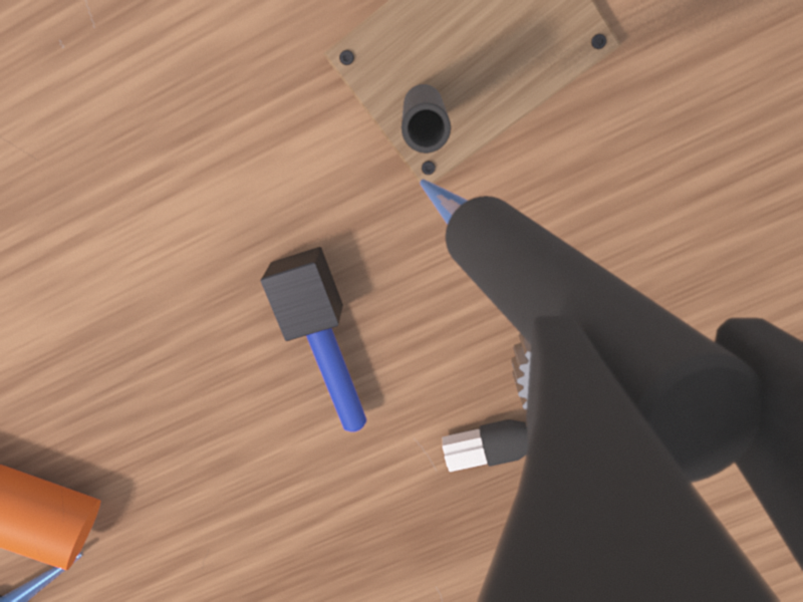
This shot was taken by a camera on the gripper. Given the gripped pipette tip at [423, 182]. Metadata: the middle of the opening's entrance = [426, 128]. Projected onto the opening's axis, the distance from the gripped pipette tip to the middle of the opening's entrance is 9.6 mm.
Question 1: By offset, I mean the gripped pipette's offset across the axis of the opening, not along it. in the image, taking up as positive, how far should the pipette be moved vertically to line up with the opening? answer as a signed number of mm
+12.0 mm
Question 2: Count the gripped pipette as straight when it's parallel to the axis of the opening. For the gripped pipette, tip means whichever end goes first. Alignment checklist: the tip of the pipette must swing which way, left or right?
right
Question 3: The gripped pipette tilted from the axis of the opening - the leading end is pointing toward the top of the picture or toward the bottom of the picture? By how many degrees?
0 degrees
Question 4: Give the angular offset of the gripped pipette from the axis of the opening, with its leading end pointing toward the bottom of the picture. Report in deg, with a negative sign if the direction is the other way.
0
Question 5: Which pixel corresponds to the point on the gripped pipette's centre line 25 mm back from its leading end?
[449, 204]
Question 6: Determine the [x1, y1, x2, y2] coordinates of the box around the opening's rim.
[407, 109, 444, 147]
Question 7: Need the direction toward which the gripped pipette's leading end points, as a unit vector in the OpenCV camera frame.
[-0.20, -0.34, 0.92]
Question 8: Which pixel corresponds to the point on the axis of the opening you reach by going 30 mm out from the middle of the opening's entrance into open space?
[428, 147]
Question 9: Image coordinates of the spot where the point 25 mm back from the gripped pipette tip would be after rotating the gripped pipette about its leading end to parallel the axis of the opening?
[424, 205]
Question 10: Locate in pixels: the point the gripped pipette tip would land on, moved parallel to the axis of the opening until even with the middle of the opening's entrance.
[422, 175]
